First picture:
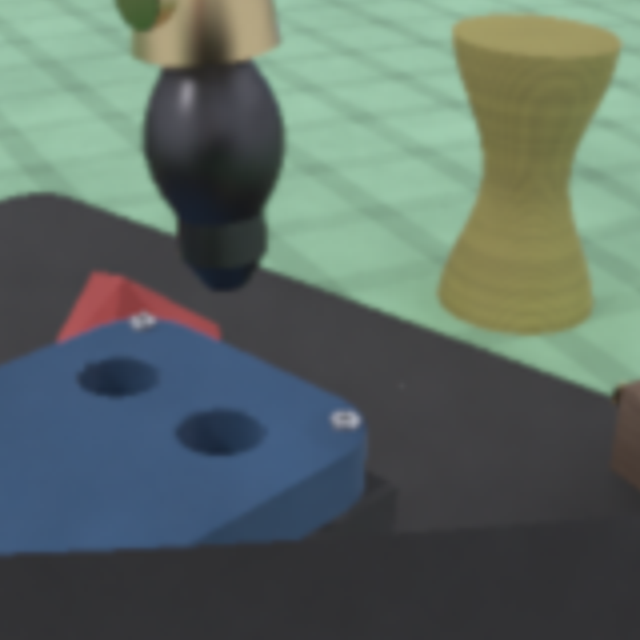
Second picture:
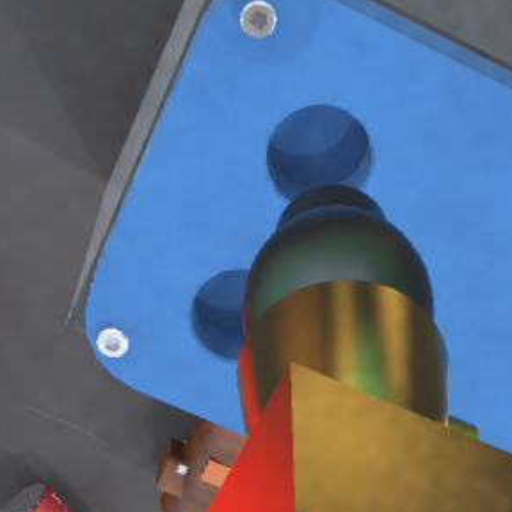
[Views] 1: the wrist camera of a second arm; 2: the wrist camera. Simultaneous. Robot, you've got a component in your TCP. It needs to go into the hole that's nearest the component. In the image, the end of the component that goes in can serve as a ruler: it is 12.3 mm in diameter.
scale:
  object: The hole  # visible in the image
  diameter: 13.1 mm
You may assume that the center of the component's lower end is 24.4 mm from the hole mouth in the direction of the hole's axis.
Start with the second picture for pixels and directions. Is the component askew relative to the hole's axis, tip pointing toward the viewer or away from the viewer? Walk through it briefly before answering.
Tip at [330, 219]
50 mm back along its center line: [350, 478]
If it were straight, that would be at [344, 440]
The difference has a component of 39.4 px away from the viewer
At about 10.59 px/mm, that's 39.4 / 10.59 = 3.7 mm
Its back end leans asin(3.7 / 50) = 4° that way, so its tip points toward the viewer
So: Toward

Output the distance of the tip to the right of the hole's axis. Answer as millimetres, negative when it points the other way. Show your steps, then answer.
Tip at [330, 219], hole at [319, 159]
Gap along the axis ≈ 24.4 mm
Pushed straight in, it lands at [325, 147]
Its miss has a component of 7.1 px to the right
Scale that way ≈ 8.12 px/mm
Offset = 7.1 / 8.12 = 0.9 mm
So: 0.9

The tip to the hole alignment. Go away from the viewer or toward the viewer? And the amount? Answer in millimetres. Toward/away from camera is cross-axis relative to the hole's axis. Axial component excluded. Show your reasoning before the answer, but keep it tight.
The second picture: tip at [330, 219], hole at [319, 159]
The first picture: tip at [226, 282], hole at [220, 430]
Let g be the gap along the axis, d the offset away from the second picture's camera, and s the offset to the right in the second picture
s ≈ 0.9 mm
In the second picture it looks 6.4 mm out along the axis: 0.31 g + 0.95 d - 0.01 s = 6.4
In the first picture it looks 20.2 mm out along the axis: 0.85 g + 0.15 d - 0.5 s = 20.2
Solving: g = 24.5 mm, d = -1.3 mm
So: 1.3 mm away
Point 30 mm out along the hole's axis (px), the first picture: [218, 242]
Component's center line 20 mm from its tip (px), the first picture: [214, 144]
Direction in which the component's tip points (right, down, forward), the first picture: [0.07, 0.90, 0.44]
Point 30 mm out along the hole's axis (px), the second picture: [324, 250]
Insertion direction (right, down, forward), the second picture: [0.03, -0.58, 0.82]
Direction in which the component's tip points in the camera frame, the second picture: [0.02, -0.64, 0.77]
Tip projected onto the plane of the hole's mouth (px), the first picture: [227, 434]

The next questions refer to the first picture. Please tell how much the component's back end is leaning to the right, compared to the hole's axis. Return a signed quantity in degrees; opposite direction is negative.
-4

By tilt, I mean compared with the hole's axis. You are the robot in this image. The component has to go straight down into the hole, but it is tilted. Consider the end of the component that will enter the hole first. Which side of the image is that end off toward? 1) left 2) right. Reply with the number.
2
